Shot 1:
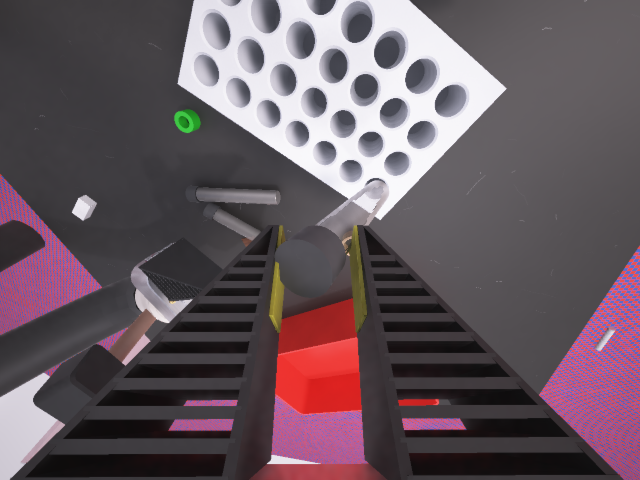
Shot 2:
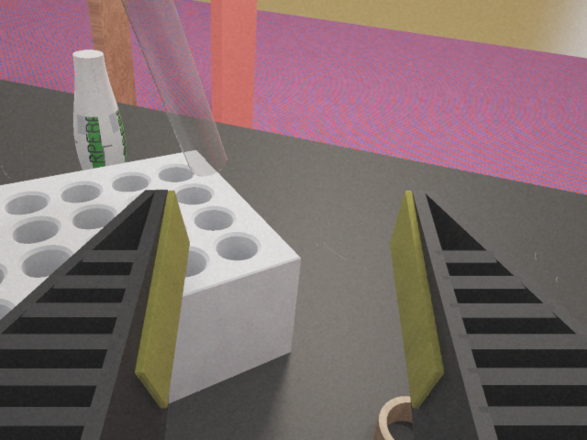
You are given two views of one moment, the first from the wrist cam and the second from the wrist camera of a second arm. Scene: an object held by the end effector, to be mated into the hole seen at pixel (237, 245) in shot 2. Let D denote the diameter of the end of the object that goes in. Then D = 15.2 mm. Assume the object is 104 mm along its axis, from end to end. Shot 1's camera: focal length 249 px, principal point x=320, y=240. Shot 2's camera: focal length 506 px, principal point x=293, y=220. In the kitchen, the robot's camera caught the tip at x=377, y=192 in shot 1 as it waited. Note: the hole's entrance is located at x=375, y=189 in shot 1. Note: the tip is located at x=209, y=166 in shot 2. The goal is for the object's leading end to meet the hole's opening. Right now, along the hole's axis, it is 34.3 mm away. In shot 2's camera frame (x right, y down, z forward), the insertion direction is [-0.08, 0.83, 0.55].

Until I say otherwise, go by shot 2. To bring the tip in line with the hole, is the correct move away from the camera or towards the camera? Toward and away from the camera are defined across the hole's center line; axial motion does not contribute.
Towards

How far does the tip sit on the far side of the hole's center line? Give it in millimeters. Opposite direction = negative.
7

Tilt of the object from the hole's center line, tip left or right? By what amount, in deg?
Right, 17 degrees

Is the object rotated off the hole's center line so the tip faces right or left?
Right

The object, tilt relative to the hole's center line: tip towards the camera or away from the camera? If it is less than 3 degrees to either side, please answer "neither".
Away

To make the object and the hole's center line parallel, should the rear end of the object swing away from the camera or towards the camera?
Away
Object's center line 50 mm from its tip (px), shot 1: x=355, y=215
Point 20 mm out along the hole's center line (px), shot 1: x=375, y=201
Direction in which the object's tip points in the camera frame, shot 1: [0.40, -0.37, 0.84]
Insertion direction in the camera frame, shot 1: [0.17, -0.57, 0.80]
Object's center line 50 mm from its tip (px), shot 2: x=163, y=43
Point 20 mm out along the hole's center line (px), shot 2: x=237, y=205
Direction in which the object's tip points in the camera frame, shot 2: [0.20, 0.74, 0.64]
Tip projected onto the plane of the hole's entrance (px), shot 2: x=210, y=236
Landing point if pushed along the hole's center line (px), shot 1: x=376, y=173

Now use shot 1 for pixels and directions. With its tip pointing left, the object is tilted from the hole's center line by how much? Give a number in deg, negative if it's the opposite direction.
-12

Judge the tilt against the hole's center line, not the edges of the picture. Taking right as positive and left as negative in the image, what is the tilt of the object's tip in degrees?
12°
